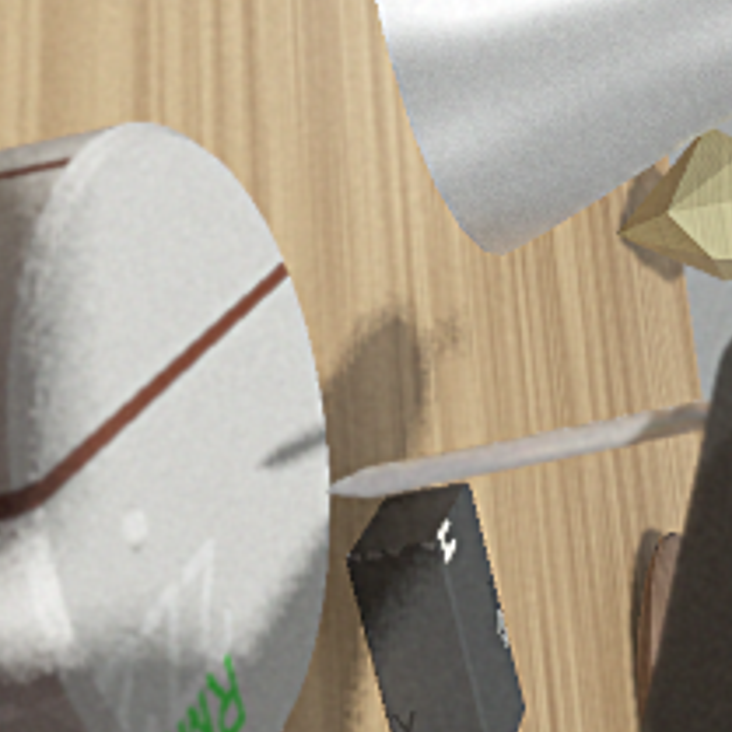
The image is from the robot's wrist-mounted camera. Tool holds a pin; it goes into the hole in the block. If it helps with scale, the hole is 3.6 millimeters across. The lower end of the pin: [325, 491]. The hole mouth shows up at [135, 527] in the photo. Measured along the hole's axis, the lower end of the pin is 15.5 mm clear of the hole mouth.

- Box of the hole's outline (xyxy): [123, 504, 146, 551]
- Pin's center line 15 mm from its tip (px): [516, 452]
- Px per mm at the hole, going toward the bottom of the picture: 13.3
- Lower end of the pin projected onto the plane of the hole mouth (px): [135, 527]
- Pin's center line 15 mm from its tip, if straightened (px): [513, 455]

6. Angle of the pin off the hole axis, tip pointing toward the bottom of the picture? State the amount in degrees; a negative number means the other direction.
0.5

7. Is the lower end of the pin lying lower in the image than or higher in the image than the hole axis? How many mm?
0 mm

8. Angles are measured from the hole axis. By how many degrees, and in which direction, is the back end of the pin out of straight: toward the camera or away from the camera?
5.5°, away from the camera

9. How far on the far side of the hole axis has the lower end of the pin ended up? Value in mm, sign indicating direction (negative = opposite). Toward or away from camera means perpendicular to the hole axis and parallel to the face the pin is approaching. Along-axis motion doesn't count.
0

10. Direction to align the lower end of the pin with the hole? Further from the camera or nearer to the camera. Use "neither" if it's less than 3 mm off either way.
neither
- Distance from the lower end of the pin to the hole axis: 0 mm
